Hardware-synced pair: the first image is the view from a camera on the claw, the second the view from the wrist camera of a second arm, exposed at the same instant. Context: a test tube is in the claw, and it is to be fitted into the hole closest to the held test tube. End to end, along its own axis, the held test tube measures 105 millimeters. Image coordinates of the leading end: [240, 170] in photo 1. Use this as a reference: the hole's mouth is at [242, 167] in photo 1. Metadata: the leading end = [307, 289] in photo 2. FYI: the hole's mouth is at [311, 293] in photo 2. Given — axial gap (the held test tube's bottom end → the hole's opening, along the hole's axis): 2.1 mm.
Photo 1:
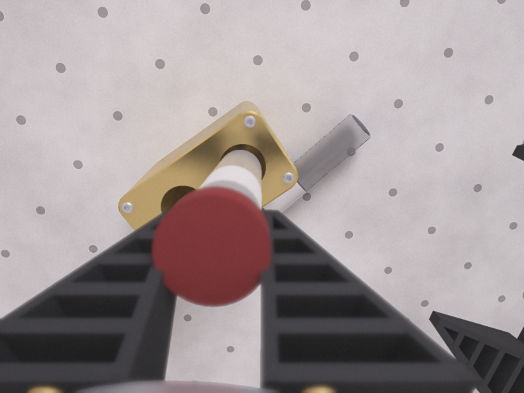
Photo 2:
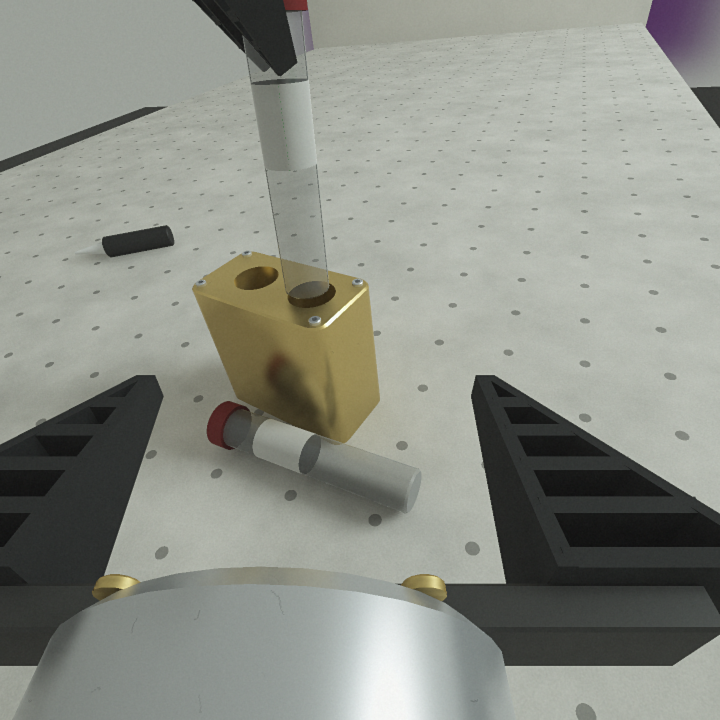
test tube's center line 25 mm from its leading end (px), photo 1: [237, 180]
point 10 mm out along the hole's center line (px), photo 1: [242, 172]
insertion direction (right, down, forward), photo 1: [-0.05, -0.29, 0.96]
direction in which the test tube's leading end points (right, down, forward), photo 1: [0.00, -0.22, 0.98]
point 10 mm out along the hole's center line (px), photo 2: [307, 274]
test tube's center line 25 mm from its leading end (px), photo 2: [300, 234]
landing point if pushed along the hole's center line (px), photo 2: [308, 293]
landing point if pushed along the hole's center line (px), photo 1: [240, 169]

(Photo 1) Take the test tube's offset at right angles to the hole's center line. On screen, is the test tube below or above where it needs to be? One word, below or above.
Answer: below

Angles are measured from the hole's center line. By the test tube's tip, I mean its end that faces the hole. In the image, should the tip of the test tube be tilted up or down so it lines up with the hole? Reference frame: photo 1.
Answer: up

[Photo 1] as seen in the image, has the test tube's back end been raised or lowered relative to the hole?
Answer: it's been raised.

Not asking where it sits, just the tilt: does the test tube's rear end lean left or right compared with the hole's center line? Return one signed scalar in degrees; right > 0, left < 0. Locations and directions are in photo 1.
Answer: -3

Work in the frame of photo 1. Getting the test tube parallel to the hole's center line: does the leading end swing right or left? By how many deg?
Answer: 3° left
